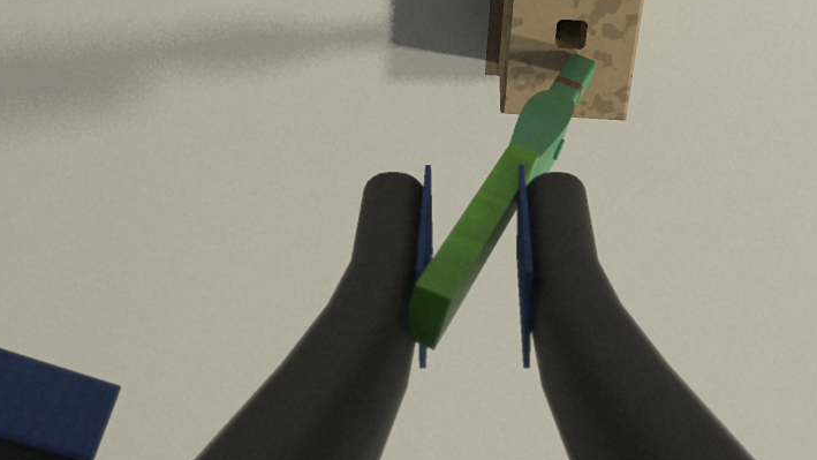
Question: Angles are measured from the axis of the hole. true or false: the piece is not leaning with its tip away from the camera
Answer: false
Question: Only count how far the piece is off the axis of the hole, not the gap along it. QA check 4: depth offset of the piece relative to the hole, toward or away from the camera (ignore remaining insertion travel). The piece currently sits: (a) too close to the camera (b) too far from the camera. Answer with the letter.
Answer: b
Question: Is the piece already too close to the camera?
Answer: No
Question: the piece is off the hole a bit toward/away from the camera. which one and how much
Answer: away, 5 mm
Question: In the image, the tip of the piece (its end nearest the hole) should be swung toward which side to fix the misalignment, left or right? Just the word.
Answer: left
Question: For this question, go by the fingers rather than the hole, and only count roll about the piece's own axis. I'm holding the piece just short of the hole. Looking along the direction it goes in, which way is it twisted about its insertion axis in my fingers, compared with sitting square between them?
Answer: Clockwise
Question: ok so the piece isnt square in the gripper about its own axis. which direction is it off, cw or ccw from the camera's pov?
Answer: cw
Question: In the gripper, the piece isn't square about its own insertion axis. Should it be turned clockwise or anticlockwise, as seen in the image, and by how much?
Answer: anticlockwise, 16°
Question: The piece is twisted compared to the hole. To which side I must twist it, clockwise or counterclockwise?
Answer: Counterclockwise
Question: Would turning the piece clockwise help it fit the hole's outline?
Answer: No.
